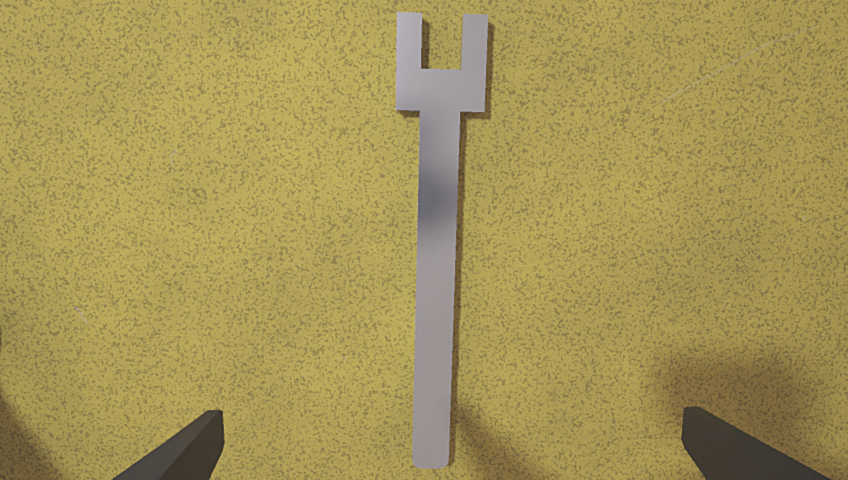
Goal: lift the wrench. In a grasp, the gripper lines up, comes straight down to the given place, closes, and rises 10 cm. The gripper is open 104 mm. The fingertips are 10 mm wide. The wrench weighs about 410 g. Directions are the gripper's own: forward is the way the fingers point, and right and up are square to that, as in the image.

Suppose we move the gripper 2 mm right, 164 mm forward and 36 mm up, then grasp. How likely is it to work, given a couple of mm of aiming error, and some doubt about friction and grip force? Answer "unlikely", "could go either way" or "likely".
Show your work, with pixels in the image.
Open fingertips: (326, 191) and (541, 191)
Their height above the table: 5 mm
Way in: clear.
The fingers overlap it by 6 mm from their tips.
Width at the pads: 18 mm
Once gripped, the pads press on it head-on.
Weight: about 410 g
Center of mass: (436, 233), 21 mm horizontally from the middle of where it's gripped
The pads can hold that.
Answer: likely

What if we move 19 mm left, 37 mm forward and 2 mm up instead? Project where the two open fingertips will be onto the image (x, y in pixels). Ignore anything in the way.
(195, 355) and (560, 353)

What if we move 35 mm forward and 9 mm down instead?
(263, 394) and (625, 392)
